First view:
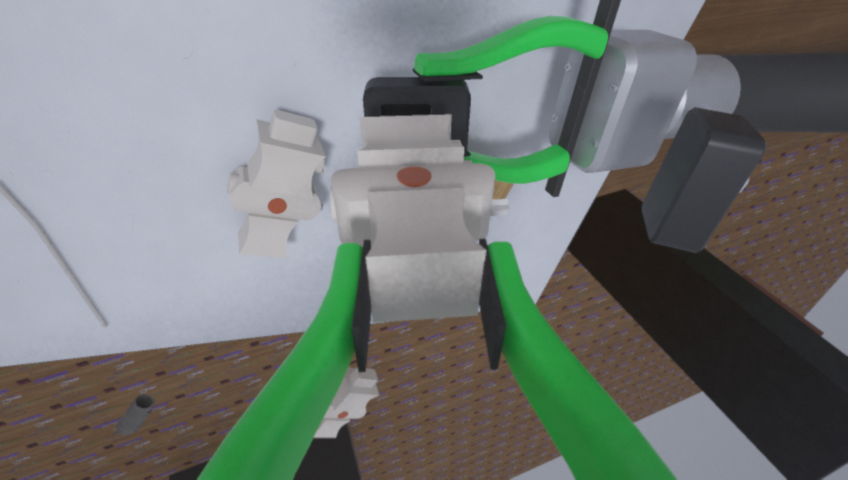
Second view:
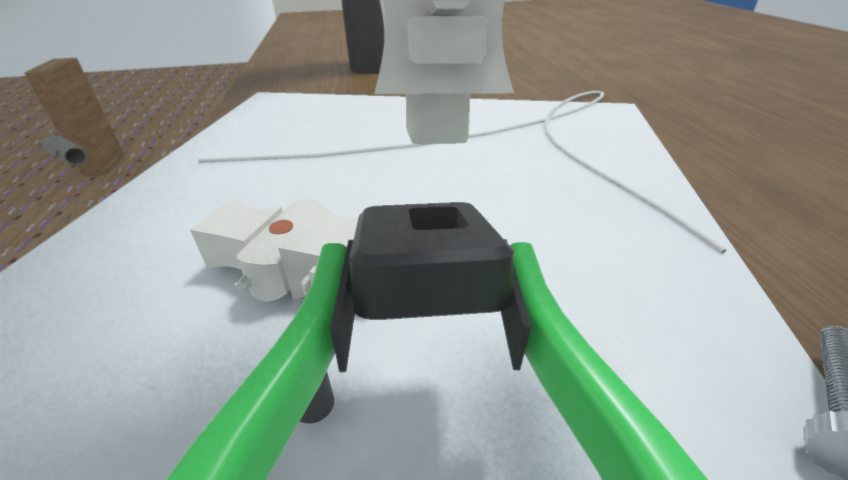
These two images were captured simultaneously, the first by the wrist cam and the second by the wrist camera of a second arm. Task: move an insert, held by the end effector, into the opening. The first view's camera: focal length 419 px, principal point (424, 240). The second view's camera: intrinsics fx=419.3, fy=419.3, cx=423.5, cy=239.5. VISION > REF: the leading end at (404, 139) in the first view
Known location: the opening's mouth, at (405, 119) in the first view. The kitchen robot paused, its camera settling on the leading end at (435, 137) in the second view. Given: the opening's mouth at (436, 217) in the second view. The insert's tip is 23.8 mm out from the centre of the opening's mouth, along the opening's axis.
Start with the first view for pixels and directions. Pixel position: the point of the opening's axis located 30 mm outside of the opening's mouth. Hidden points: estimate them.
(405, 145)
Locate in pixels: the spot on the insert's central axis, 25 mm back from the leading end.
(408, 165)
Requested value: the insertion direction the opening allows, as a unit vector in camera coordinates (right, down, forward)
[-0.03, -0.63, 0.78]
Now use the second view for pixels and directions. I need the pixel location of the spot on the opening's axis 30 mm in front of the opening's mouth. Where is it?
(434, 115)
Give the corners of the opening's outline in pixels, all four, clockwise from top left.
(407, 208), (455, 205), (471, 227), (412, 230)
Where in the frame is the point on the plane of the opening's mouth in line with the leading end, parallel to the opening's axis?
(436, 216)
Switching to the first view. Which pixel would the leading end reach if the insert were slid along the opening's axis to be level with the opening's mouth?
(405, 119)
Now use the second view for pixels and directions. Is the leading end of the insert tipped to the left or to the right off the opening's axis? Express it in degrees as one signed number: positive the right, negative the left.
-1
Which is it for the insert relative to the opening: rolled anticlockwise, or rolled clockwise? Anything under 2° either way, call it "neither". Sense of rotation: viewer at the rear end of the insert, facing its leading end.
neither
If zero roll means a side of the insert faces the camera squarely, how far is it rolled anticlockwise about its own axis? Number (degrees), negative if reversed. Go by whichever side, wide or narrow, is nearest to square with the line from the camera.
7
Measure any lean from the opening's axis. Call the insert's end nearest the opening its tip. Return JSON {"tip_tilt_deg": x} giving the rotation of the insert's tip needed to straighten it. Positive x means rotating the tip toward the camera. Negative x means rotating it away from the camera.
{"tip_tilt_deg": 4}
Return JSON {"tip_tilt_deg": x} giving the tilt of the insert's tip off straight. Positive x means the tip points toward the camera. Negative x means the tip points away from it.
{"tip_tilt_deg": -4}
